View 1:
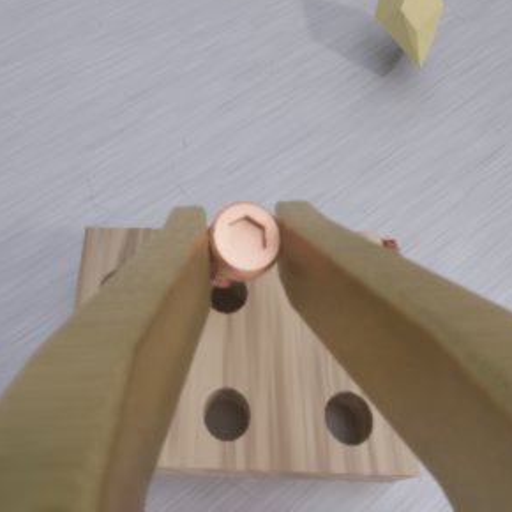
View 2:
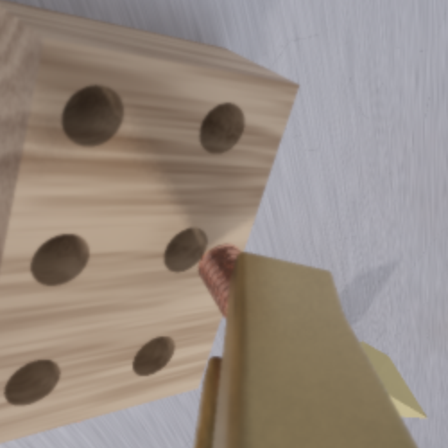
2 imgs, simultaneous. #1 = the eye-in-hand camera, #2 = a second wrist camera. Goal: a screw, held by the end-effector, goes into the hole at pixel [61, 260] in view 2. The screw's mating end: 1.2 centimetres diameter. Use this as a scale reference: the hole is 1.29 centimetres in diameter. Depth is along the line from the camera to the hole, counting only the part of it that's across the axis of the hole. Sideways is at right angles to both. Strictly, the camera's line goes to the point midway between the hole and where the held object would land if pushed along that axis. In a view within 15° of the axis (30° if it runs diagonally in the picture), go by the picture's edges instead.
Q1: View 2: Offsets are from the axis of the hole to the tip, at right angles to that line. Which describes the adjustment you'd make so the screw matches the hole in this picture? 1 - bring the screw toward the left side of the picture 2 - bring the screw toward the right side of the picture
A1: 1
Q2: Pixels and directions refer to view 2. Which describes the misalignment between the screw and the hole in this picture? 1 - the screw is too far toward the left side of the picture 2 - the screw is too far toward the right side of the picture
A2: 2
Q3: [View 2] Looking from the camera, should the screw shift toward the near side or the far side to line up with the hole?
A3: Near side
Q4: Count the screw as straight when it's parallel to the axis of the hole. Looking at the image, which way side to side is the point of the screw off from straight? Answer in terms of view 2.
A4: Right
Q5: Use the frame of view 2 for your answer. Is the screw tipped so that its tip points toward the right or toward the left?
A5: Its tip points toward the right.
